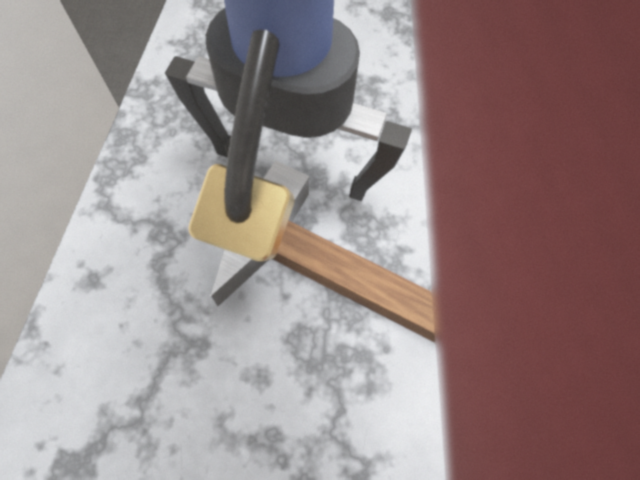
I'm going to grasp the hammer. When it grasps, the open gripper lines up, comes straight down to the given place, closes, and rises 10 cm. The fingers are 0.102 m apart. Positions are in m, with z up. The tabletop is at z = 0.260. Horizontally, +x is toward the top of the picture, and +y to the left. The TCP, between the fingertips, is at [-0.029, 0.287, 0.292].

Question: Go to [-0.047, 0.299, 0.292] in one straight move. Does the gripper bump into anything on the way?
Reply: No
